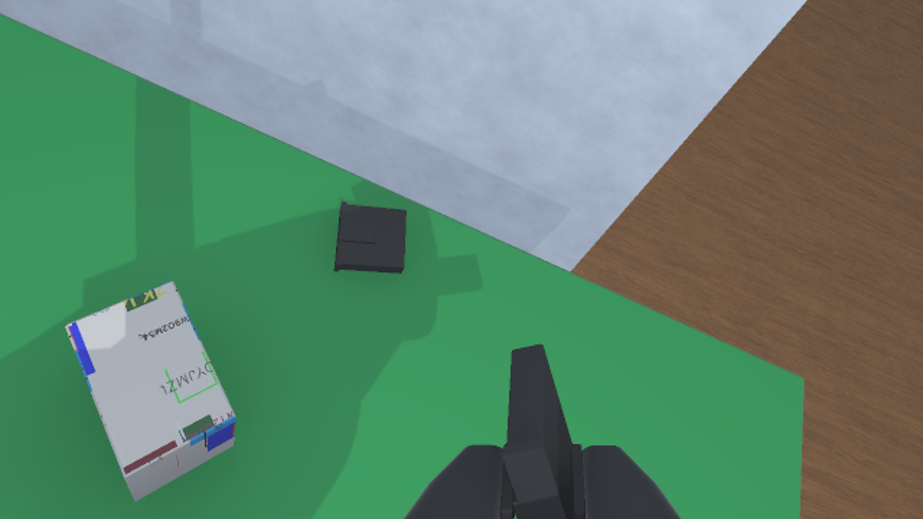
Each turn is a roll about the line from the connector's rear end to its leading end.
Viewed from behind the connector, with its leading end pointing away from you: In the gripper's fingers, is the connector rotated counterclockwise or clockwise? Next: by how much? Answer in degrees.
Counterclockwise, 14 degrees
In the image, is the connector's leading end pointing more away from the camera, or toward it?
Away
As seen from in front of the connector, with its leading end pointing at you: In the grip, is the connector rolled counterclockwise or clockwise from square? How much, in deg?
Clockwise, 14 degrees
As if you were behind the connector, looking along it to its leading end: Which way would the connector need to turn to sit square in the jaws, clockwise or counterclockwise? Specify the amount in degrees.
Clockwise, 14 degrees
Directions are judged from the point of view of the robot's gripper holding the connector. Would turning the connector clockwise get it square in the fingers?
Yes
